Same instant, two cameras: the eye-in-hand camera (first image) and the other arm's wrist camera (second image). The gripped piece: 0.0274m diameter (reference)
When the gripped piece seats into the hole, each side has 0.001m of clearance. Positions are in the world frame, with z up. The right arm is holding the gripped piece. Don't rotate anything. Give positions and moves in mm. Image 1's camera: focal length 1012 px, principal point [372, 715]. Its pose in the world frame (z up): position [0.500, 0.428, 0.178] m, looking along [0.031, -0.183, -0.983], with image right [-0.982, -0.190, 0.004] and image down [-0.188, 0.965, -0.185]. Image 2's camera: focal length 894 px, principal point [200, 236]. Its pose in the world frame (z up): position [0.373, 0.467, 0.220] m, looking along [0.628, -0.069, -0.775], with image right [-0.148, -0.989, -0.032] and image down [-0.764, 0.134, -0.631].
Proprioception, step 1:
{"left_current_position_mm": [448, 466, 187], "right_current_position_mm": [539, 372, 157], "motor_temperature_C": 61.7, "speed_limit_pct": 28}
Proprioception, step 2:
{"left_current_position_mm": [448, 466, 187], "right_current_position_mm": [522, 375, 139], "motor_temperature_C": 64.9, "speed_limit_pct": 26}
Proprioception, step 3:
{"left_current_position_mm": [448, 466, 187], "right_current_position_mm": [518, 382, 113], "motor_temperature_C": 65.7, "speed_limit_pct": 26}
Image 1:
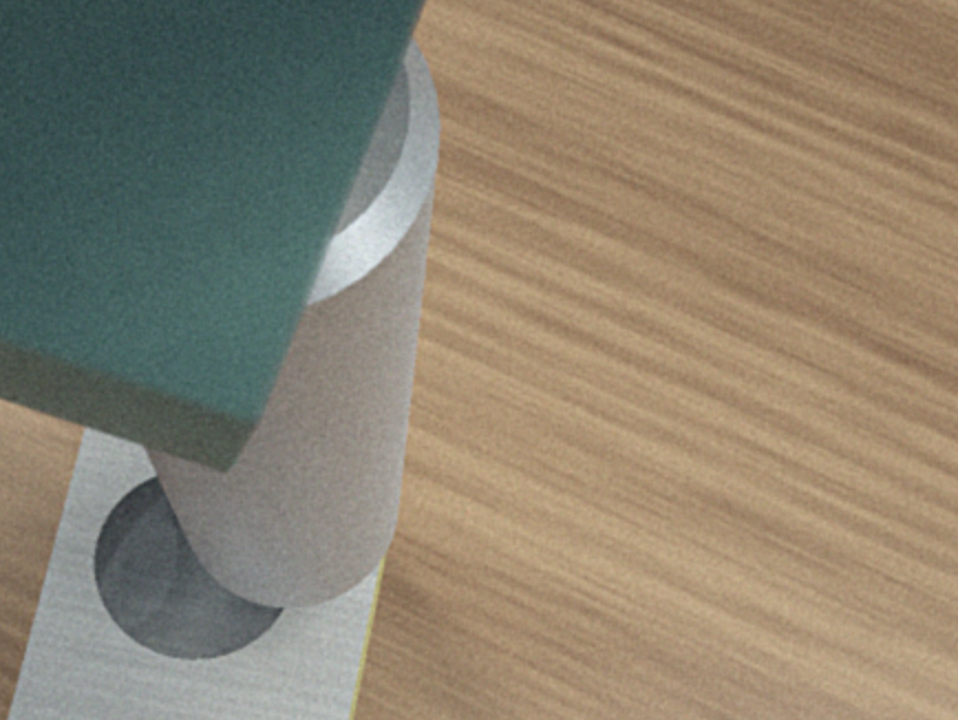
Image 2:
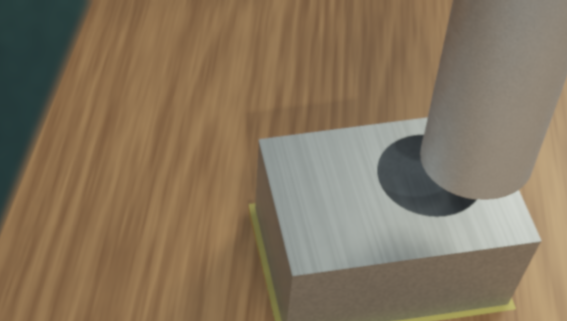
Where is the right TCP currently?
[518, 382, 113]

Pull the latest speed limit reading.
26%

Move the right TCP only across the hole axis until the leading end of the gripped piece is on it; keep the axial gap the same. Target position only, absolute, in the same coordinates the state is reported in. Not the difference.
[531, 385, 114]
